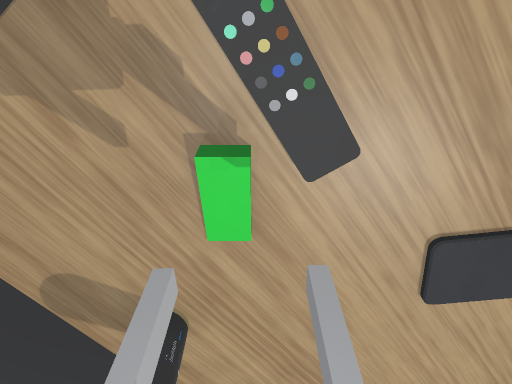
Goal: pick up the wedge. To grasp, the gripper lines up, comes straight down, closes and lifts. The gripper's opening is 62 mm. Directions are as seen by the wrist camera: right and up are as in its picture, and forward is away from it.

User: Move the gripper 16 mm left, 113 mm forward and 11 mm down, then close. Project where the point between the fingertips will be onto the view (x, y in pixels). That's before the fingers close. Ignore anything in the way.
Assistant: (228, 254)

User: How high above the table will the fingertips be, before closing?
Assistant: 6 mm

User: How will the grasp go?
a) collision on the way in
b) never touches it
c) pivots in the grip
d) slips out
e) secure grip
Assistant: b
